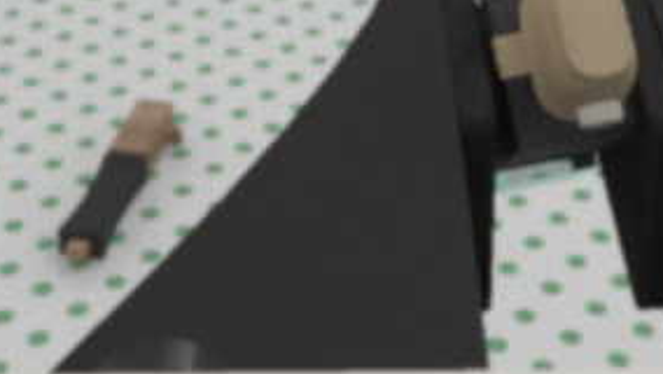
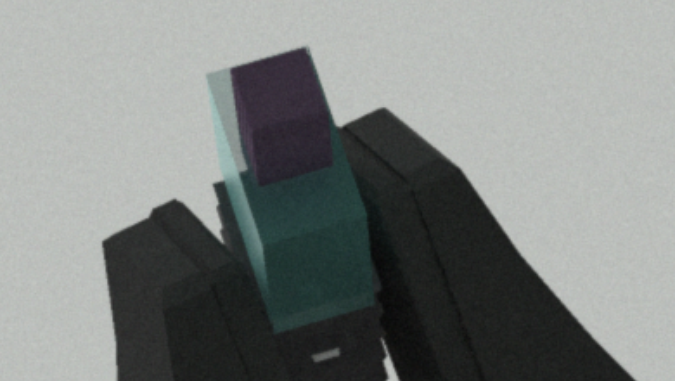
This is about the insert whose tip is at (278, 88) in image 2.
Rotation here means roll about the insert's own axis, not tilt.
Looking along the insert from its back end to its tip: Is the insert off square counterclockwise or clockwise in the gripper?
counterclockwise
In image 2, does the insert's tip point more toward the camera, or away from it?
toward
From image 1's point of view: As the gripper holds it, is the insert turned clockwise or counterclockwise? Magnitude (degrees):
counterclockwise, 10°
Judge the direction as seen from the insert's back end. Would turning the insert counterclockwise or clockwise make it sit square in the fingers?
clockwise
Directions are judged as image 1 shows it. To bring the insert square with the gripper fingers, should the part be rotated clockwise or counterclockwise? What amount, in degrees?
clockwise, 10°
